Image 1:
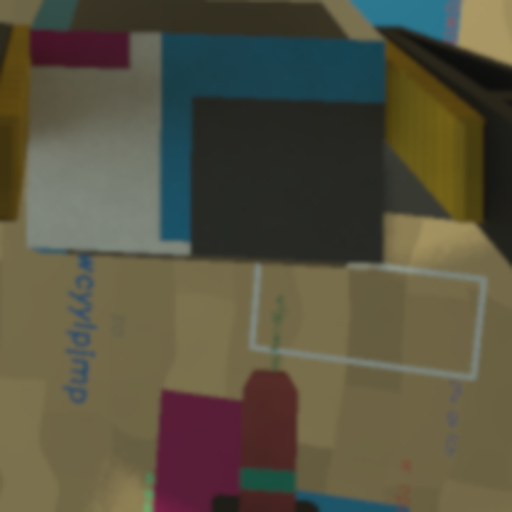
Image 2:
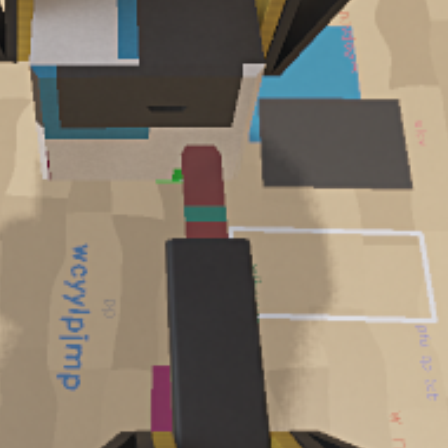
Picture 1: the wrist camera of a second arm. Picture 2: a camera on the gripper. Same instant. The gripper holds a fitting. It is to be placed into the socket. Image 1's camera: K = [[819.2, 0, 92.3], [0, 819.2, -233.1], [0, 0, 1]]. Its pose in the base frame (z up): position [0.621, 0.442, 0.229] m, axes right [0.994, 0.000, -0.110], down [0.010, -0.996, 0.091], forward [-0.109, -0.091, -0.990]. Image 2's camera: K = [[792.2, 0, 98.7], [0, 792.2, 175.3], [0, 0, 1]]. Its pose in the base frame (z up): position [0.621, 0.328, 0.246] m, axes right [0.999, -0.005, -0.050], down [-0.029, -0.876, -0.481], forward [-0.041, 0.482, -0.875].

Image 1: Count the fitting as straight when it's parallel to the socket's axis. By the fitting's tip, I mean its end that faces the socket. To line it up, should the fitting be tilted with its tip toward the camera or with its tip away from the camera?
Tilt it 4.4° with its tip away from the camera.
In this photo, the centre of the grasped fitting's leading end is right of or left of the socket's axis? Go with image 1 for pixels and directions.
Right
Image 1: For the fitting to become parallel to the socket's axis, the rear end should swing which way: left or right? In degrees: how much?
Right, 0.7°
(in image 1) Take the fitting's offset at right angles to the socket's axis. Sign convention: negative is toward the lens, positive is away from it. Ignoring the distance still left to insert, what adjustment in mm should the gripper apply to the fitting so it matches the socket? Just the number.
4.9
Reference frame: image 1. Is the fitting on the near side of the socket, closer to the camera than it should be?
Yes
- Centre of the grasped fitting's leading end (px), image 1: (269, 372)
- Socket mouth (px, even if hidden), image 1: (228, 222)
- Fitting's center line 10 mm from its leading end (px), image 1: (267, 475)
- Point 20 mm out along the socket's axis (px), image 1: (226, 426)
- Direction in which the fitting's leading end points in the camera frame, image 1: [0.01, -1.00, -0.07]
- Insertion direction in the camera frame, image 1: [0.01, -1.00, 0.01]
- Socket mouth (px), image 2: (167, 109)
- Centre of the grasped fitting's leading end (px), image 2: (199, 146)
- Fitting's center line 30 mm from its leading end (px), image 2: (216, 379)
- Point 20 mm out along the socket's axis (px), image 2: (174, 231)
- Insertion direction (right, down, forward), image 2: [0.00, -0.82, 0.57]
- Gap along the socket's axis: 10.7 mm
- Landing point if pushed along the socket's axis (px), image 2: (194, 83)
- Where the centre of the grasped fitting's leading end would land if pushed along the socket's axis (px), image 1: (271, 255)
